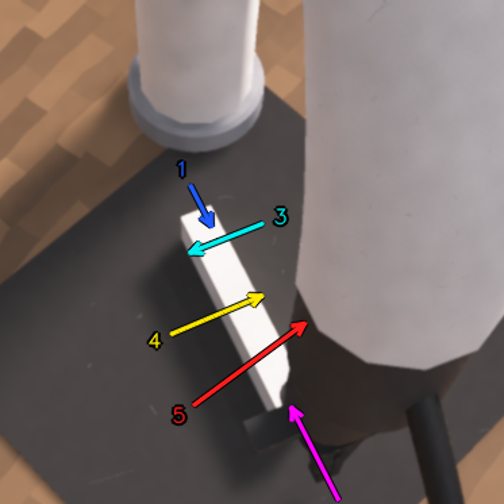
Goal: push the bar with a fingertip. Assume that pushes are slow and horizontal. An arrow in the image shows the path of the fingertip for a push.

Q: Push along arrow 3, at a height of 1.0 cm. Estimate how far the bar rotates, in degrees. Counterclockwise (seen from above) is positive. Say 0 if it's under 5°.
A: 19
